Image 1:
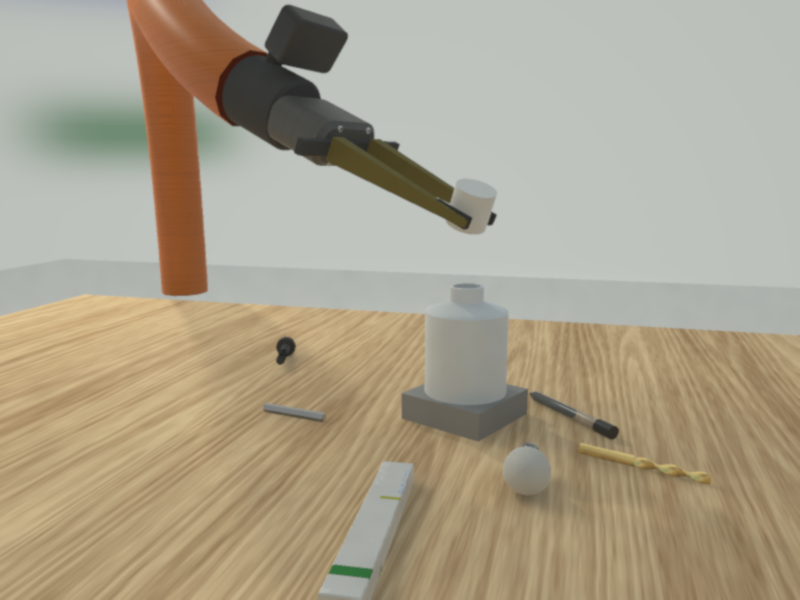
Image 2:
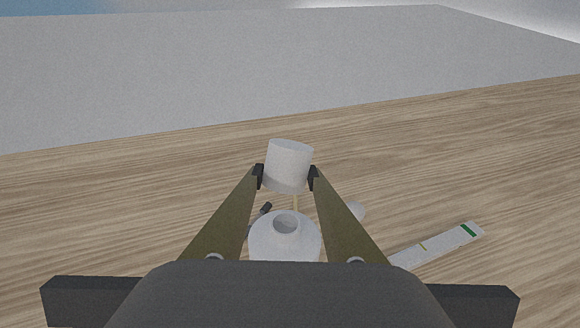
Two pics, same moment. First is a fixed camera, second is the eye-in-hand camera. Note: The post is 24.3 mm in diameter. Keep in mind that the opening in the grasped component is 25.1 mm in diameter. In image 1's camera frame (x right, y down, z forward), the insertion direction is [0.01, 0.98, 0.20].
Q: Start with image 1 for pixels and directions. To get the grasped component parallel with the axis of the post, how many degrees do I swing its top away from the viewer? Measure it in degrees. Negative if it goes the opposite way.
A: 21
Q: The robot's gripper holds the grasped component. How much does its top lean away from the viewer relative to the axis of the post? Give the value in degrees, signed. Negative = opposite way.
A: -21
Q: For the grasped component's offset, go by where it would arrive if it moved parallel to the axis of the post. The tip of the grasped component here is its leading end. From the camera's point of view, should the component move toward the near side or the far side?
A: Toward the near side.
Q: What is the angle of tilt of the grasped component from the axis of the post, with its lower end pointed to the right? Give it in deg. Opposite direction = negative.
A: -15
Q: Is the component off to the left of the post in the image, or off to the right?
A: It's off to the left.
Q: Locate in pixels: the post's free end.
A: x=466, y=285
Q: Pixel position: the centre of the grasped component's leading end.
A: x=465, y=224
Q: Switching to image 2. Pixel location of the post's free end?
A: x=285, y=223
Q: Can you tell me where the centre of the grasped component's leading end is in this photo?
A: x=282, y=185
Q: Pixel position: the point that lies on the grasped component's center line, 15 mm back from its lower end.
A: x=287, y=164
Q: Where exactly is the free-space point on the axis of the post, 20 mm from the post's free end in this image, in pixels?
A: x=286, y=205
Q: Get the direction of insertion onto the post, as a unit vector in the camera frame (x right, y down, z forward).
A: [-0.04, 0.77, 0.63]
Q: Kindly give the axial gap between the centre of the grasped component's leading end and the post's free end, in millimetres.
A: 43.6
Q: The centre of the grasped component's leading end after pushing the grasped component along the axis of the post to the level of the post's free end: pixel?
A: x=281, y=226
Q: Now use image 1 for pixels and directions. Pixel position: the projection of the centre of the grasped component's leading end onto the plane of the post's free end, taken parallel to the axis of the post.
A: x=464, y=284
